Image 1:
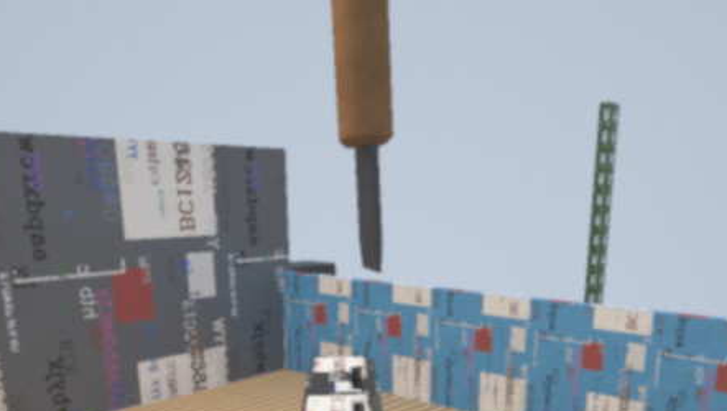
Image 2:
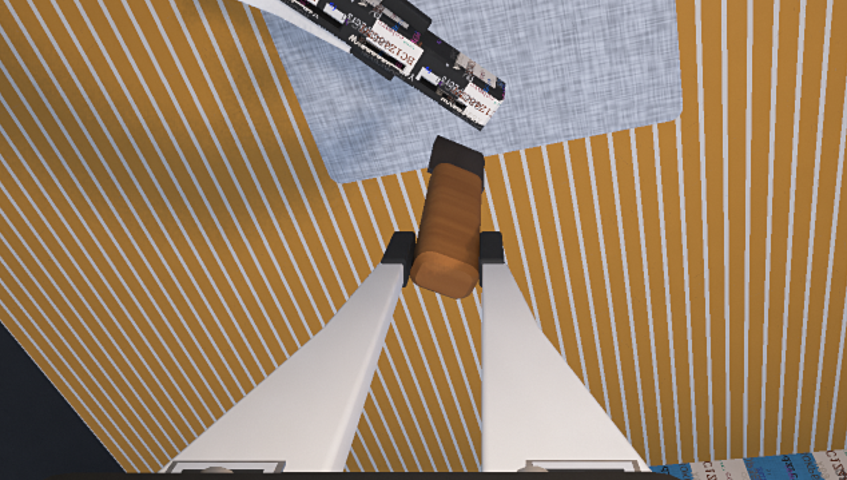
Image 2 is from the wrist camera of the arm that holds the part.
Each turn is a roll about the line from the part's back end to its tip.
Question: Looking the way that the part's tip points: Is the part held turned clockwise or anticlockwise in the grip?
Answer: clockwise

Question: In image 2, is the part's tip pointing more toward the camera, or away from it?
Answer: away

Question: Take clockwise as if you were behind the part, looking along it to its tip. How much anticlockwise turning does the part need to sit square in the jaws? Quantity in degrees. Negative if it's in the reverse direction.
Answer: 24

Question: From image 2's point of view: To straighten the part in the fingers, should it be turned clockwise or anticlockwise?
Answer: anticlockwise
